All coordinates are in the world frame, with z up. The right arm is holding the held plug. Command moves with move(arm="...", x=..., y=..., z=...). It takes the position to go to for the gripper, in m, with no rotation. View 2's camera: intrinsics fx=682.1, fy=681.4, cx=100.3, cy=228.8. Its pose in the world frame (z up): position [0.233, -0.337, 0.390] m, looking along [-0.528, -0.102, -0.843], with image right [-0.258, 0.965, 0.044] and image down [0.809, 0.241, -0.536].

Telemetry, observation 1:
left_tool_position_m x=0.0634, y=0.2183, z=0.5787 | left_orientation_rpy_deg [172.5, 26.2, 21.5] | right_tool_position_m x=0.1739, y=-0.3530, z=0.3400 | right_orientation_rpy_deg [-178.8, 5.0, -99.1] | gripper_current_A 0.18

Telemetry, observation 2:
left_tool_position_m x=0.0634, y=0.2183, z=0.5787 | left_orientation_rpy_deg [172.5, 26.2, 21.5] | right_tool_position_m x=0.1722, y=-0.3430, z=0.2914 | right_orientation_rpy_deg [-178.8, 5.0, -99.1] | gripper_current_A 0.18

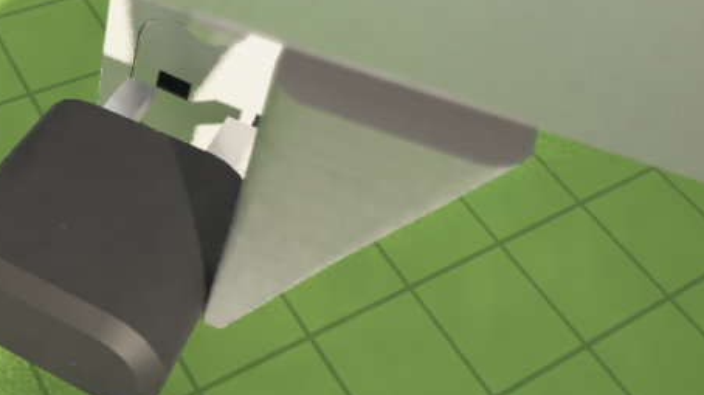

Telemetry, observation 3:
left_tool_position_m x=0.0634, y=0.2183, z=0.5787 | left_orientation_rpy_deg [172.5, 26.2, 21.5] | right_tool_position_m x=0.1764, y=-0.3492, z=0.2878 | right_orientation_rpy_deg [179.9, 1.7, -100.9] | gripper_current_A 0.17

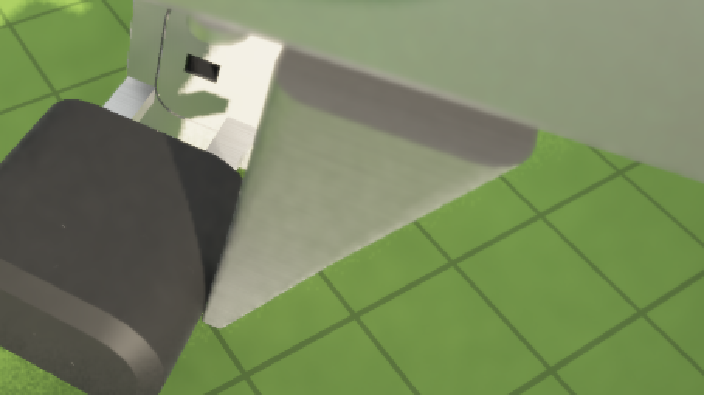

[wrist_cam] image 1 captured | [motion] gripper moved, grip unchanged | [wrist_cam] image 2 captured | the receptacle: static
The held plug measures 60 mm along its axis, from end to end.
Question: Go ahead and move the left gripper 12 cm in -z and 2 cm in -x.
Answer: move(arm="left", x=0.0434, y=0.2183, z=0.4587)
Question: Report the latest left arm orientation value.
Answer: [172.5, 26.2, 21.5]
